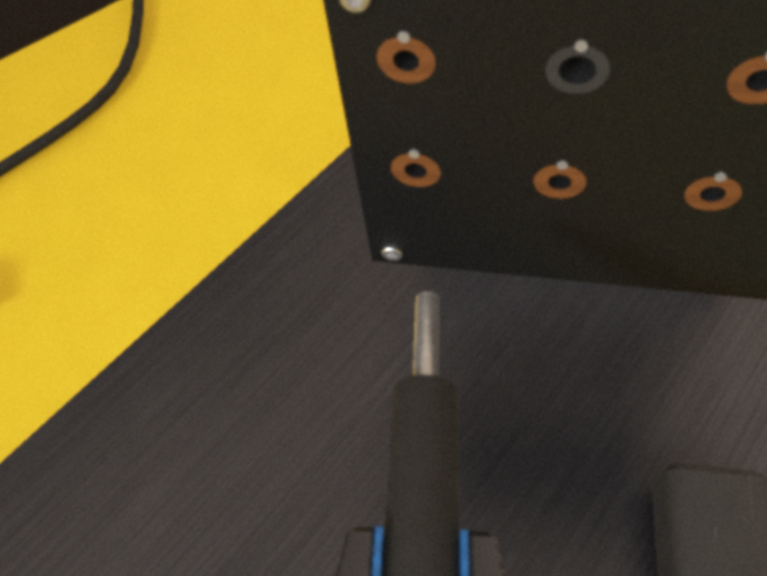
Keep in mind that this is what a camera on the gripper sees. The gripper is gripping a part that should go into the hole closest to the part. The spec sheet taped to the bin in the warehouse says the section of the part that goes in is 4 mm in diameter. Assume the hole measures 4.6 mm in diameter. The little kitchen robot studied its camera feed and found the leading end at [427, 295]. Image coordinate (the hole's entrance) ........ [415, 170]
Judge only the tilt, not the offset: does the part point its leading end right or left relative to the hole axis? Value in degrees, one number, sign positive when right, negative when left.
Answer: -6
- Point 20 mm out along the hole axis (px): [398, 253]
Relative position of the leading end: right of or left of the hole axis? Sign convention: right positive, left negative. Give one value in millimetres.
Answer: 6.3
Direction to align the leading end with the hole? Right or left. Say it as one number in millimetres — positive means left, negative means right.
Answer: 6.3
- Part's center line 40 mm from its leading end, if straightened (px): [385, 553]
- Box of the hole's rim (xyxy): [404, 162, 426, 178]
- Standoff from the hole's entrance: 31.1 mm
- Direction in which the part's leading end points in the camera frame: [0.04, -0.72, 0.70]
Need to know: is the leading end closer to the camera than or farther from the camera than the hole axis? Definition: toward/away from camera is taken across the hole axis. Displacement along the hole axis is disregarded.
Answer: Closer
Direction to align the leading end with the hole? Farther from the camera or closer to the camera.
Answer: Farther
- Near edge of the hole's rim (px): [416, 163]
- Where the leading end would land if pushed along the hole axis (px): [450, 156]
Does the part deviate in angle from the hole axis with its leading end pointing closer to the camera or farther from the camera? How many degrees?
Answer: Farther, 8°
